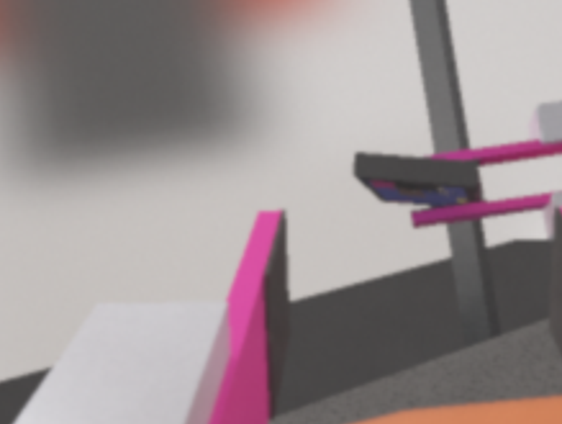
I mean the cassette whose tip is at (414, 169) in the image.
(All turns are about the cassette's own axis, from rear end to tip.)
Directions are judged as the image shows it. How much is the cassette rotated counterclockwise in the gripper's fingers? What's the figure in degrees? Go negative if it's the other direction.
-14.0

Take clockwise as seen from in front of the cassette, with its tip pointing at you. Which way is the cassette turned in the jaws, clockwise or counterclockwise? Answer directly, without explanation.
clockwise

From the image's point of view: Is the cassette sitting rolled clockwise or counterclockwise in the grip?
clockwise
